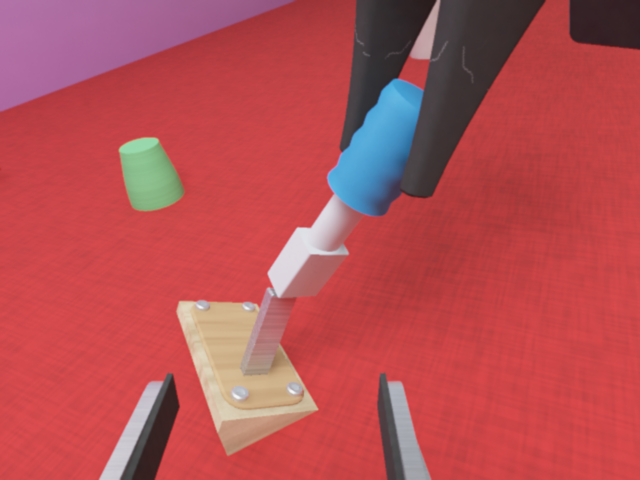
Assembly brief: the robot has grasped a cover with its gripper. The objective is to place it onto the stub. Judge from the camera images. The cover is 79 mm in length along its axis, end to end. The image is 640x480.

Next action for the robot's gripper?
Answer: Tilt the cover's tail end 12° left and 16° farther from the camera, pivoting on its leading end. Twist it 7° clockwise, as seen from its tail end. Shift the cover 2.4 mm left. Then push it straight on.
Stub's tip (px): [282, 291]
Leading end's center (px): [292, 284]
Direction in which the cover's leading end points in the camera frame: [-0.48, 0.67, 0.57]
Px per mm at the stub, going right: 2.7
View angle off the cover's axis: 49°
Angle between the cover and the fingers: 21°
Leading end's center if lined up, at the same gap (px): [285, 281]
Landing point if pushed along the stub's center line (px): [288, 294]
